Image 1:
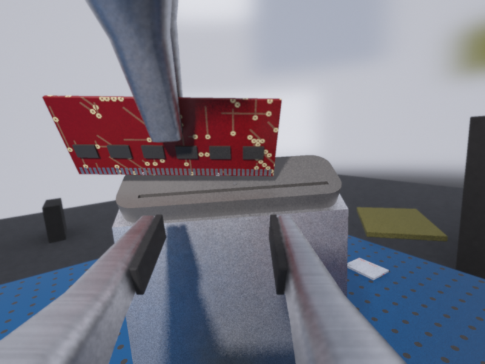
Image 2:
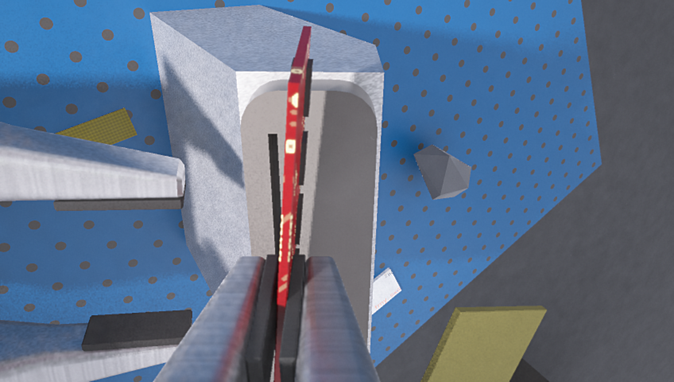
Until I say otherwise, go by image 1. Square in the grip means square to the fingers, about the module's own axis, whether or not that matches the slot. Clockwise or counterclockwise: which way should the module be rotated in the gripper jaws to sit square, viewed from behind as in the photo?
Counterclockwise
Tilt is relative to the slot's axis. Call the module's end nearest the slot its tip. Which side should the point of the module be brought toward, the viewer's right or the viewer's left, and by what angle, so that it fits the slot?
The viewer's right, 1.7°
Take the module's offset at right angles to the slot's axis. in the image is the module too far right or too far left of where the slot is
too far left
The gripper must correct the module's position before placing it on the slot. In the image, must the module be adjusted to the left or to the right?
To the right
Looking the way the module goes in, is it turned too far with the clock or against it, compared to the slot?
With it
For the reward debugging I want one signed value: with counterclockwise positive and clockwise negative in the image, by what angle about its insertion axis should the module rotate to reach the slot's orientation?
5.0°
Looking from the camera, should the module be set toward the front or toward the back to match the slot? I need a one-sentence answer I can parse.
It should be set toward the front.
